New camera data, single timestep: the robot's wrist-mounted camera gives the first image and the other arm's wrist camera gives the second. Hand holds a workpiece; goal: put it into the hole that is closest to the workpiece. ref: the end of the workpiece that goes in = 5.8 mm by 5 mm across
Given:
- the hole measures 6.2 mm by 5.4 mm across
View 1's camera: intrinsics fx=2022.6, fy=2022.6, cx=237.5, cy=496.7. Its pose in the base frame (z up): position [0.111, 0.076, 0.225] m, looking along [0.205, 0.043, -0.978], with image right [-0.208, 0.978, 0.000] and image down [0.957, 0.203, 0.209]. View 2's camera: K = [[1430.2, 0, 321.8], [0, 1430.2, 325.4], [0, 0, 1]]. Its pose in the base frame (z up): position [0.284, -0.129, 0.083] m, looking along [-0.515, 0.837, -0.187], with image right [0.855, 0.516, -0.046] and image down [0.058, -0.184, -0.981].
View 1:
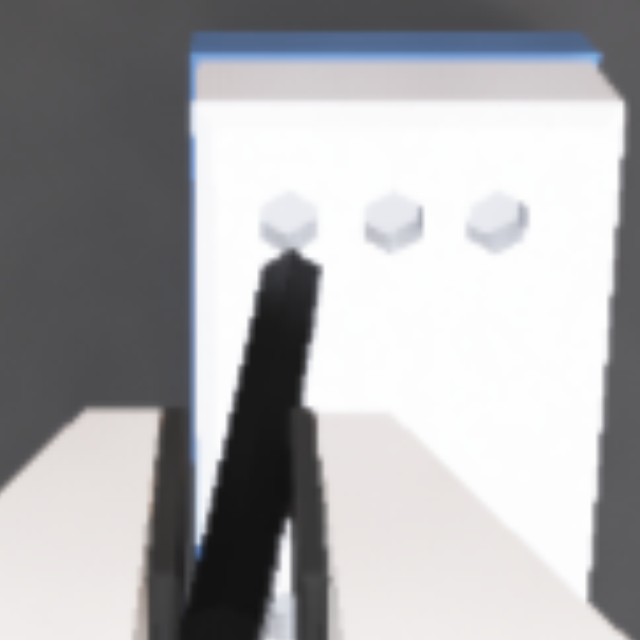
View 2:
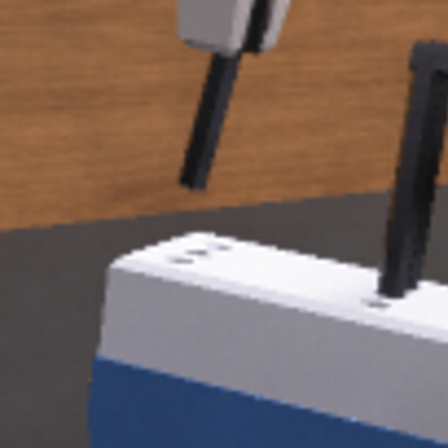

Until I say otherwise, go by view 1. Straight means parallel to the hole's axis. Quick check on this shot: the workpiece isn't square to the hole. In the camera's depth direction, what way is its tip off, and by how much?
Toward the camera, 10.4°
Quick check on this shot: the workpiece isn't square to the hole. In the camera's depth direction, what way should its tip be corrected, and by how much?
Away from the camera, 10.4°
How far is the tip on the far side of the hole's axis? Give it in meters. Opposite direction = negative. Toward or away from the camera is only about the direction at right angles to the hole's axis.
+0.001
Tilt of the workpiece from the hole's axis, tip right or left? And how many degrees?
Right, 7.4°
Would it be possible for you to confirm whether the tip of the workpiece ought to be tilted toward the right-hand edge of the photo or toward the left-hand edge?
It ought to be tilted toward the left-hand edge.
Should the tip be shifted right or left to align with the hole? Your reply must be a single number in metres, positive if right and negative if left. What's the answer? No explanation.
0.000
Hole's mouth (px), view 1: (288, 222)
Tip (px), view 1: (292, 277)
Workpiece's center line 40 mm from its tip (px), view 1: (237, 570)
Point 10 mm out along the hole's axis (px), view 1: (291, 256)
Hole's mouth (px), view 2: (179, 260)
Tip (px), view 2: (191, 186)
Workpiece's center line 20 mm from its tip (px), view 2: (218, 84)
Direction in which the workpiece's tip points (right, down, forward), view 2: [-0.28, 0.87, 0.40]
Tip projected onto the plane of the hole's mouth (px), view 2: (181, 260)
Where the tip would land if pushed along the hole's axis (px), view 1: (288, 229)
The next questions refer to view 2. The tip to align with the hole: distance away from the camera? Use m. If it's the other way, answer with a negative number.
0.000
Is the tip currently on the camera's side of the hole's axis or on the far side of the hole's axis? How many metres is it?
0.000 m
